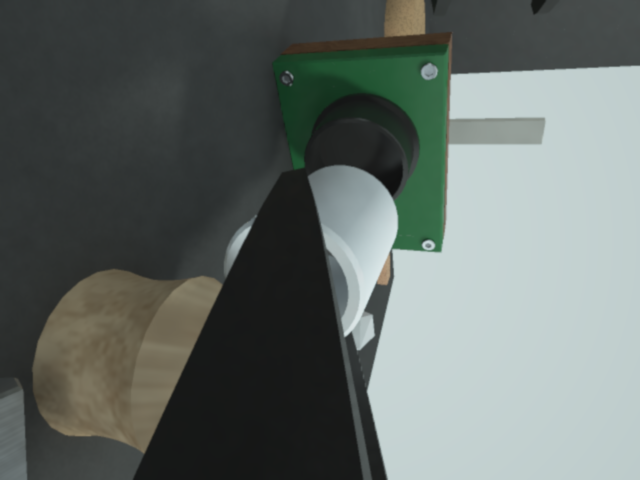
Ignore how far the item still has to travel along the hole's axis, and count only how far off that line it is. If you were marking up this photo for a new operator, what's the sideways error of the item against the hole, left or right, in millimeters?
Right, 3.5 mm

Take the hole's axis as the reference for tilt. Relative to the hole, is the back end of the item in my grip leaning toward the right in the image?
No

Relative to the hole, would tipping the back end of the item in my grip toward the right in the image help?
Yes

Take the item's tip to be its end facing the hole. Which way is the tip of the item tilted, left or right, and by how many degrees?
Right, 7 degrees

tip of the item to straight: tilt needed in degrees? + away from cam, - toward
-14°

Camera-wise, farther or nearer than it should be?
Farther

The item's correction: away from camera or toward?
Toward the camera.
